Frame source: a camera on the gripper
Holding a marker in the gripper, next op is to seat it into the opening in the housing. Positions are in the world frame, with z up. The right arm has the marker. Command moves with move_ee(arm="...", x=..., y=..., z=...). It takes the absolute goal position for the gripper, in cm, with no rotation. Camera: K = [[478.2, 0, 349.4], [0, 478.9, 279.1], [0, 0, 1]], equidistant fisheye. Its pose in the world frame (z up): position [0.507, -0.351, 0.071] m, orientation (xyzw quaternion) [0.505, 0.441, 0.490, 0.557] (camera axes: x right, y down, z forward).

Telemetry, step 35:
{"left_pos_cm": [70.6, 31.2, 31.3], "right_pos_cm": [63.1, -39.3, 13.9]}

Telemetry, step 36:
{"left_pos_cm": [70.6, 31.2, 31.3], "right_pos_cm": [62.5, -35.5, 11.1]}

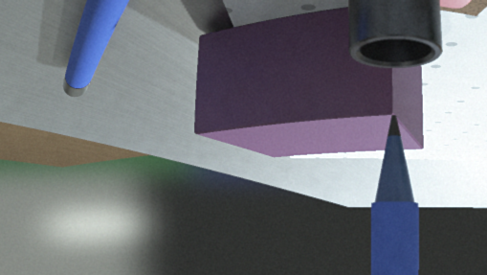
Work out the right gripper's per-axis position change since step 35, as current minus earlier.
[-0.6, 3.8, -2.8]
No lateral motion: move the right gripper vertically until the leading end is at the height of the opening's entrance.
move_ee(arm="right", x=62.5, y=-35.5, z=10.0)
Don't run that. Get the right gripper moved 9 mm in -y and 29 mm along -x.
move_ee(arm="right", x=59.6, y=-36.4, z=11.1)
